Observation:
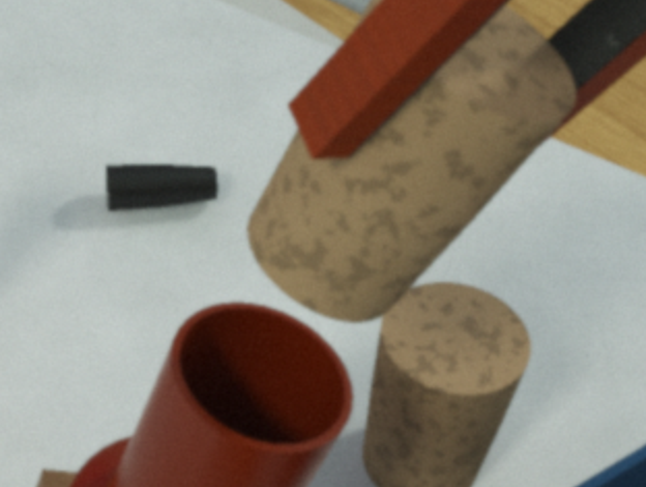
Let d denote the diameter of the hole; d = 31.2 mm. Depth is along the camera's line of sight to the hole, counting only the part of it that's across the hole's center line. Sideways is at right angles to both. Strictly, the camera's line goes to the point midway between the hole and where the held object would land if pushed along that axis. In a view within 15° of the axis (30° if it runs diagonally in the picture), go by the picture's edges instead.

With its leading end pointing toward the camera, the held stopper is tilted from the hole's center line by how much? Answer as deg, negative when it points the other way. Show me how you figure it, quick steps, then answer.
Leading end at (322, 257)
30 mm back along its center line: (418, 124)
If it were straight, that would be at (393, 118)
The difference has a component of 6.8 px away from the camera
At about 3.75 px/mm, that's 6.8 / 3.75 = 1.8 mm
Its rear end leans asin(1.8 / 30) = 3° that way, so its leading end points toward the camera
Final answer: 3
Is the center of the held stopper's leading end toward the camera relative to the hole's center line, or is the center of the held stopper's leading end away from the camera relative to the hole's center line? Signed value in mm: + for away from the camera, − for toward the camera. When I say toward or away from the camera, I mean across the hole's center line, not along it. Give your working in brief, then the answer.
Leading end at (322, 257), hole at (262, 373)
Gap along the axis ≈ 29.1 mm
Pushed straight in, it lands at (265, 368)
Its miss has a component of 5.6 px away from the camera
Scale that way ≈ 3.96 px/mm
Offset = 5.6 / 3.96 = 1.4 mm
Final answer: 1.4
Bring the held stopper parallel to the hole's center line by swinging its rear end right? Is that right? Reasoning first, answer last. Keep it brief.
Leading end at (322, 257)
30 mm back along its center line: (418, 124)
If it were straight, that would be at (393, 118)
The difference has a component of 24.5 px right
At about 6.77 px/mm, that's 24.5 / 6.77 = 3.6 mm
Its rear end leans asin(3.6 / 30) = 7° that way, so its leading end points left
Final answer: No
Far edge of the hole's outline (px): (289, 321)
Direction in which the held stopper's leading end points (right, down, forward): [-0.38, 0.64, 0.67]
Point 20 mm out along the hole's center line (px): (300, 299)
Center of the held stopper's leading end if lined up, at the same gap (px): (319, 262)
